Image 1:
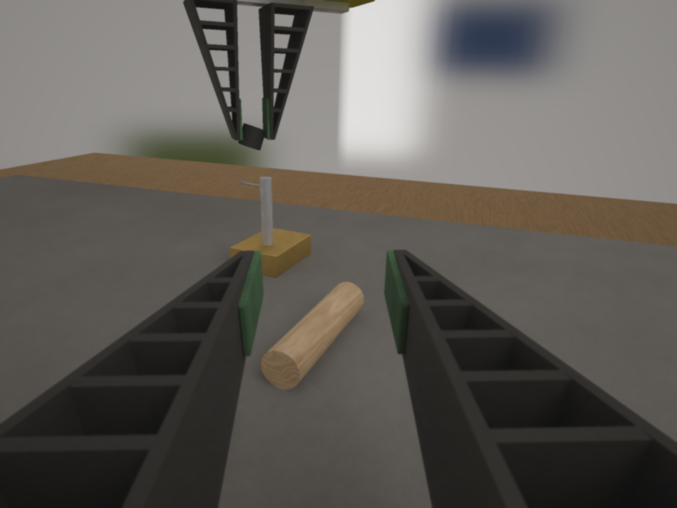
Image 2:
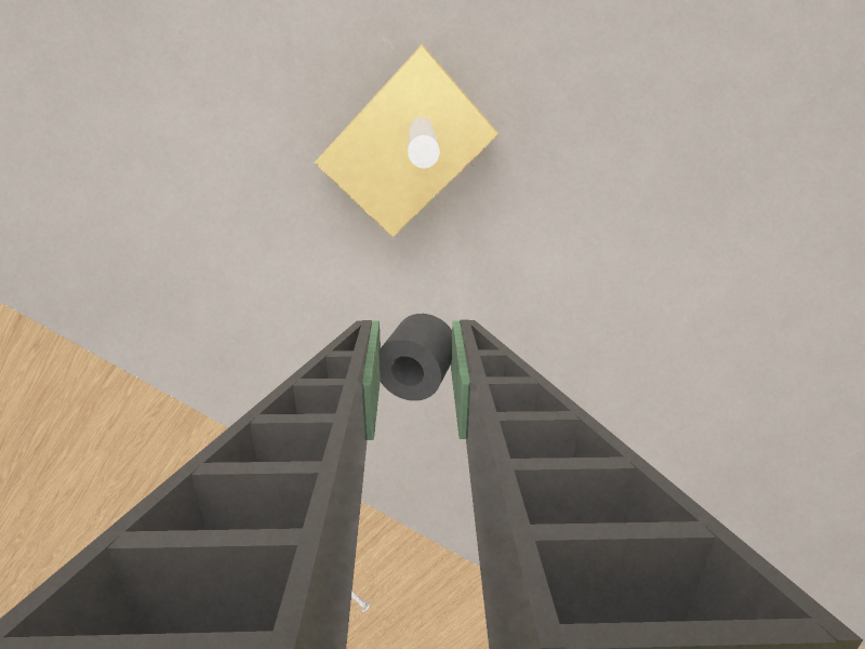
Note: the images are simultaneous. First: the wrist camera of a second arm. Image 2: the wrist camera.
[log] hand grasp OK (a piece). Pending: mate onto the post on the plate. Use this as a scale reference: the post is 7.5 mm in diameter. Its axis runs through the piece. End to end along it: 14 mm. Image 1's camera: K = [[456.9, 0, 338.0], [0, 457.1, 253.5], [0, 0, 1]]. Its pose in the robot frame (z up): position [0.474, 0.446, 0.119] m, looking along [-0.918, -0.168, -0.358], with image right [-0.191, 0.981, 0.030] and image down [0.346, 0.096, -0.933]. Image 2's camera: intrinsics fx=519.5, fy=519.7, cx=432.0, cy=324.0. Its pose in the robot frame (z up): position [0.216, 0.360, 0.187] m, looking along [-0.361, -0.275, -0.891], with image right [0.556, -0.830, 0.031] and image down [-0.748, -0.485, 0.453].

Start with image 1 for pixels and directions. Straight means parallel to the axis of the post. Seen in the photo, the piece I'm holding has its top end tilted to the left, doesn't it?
No
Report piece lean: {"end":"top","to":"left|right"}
{"end":"top","to":"right"}
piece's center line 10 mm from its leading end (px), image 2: (413, 361)
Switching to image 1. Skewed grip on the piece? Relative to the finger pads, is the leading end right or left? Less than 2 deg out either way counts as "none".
left
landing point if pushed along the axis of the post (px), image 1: (249, 165)
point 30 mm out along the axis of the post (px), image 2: (426, 177)
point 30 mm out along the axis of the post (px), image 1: (264, 128)
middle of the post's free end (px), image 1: (265, 177)
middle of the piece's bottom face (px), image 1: (249, 146)
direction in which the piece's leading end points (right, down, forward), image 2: [0.29, -0.44, 0.85]
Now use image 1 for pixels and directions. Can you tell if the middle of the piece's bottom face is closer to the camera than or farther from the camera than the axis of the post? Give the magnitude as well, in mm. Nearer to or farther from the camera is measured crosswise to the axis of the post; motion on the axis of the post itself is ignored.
42.9 mm farther
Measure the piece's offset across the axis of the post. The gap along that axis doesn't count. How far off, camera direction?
42.9 mm too far from the camera.
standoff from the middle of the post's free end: 13.2 mm
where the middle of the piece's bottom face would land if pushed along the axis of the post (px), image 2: (425, 318)
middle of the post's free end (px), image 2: (423, 151)
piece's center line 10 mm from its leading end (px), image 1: (253, 132)
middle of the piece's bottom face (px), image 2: (426, 341)
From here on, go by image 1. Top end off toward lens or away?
away
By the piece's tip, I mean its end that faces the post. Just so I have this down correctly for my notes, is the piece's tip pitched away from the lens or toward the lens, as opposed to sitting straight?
Toward
